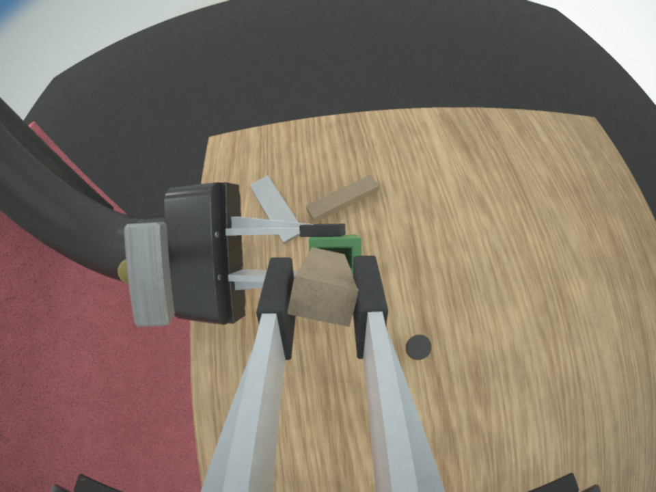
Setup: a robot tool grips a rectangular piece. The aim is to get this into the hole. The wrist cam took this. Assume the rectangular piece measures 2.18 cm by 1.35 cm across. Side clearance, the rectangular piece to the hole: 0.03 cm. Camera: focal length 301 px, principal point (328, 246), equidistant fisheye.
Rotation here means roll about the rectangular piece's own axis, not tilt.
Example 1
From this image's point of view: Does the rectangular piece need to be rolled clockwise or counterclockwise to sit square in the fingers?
counterclockwise
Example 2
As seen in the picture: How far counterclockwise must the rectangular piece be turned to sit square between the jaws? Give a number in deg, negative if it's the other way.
14
